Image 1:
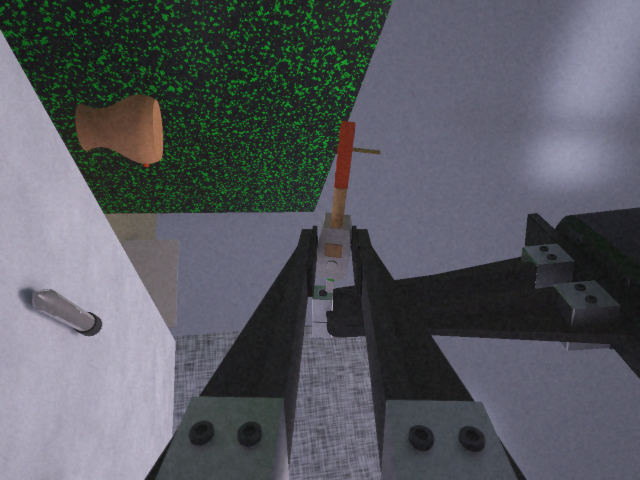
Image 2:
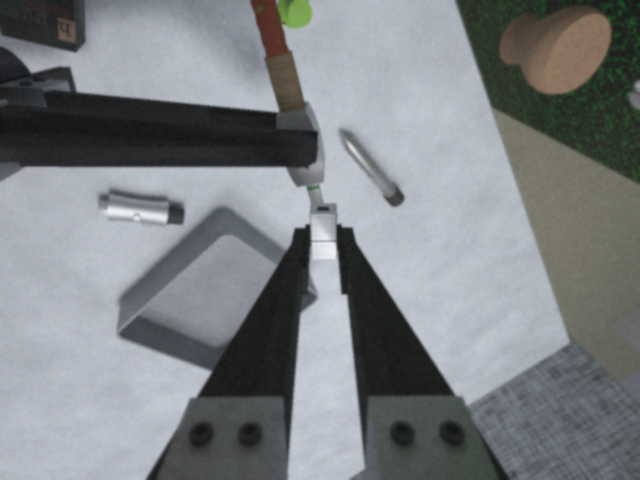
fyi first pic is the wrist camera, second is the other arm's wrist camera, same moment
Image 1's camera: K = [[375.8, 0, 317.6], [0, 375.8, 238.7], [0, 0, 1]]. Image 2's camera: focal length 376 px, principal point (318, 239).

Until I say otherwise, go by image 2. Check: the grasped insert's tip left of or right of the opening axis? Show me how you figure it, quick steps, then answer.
Leading end at (318, 204), opening at (323, 208)
Gap along the axis ≈ 3.8 mm
Pushed straight in, it lands at (318, 212)
Its miss has a component of 5.1 px left
Scale that way ≈ 2.36 px/mm
Offset = 5.1 / 2.36 = 2.2 mm
Final answer: left
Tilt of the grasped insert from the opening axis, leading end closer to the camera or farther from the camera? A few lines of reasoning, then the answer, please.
If it were straight, the grasped insert would be seen about 62° from end-on
It's seen about 59° from end-on
Its rear end leans 62 - 59 = 3° closer to the camera, so its leading end points farther from the camera
Final answer: farther
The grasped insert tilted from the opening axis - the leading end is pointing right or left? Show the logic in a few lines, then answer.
Leading end at (318, 204)
50 mm back along its center line: (284, 80)
If it were straight, that would be at (315, 74)
The difference has a component of 30.5 px left
At about 2.96 px/mm, that's 30.5 / 2.96 = 10.3 mm
Its rear end leans asin(10.3 / 50) = 12° that way, so its leading end points right
Final answer: right
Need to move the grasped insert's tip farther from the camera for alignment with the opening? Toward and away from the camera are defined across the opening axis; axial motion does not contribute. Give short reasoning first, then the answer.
Image 2: leading end at (318, 204), opening at (323, 208)
Image 1: leading end at (329, 288), opening at (322, 292)
Let g be the gap along the axis, d the offset away from image 2's camera, and s the offset to the right in image 2
s ≈ -2.1 mm
In image 2 it looks 1.8 mm out along the axis: 0.88 g + 0.48 d = 1.8
In image 1 it looks 3.1 mm across the axis (right is positive): -1.0 d + 0.05 s = 3.1
Solving: g = 3.8 mm, d = -3.2 mm
Final answer: yes
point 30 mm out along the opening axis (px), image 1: (323, 237)
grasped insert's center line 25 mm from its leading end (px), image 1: (333, 249)
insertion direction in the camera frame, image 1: [0.00, 0.88, 0.47]
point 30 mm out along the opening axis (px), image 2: (322, 139)
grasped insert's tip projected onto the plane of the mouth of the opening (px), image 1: (329, 295)
